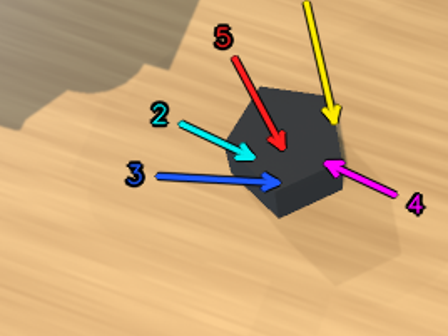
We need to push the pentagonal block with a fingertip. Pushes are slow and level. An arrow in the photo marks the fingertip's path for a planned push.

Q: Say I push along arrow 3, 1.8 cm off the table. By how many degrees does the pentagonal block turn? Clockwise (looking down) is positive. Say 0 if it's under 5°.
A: -28

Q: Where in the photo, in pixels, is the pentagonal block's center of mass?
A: [288, 150]

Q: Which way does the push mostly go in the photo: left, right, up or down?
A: right

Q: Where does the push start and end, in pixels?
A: From [158, 176] to [277, 182]
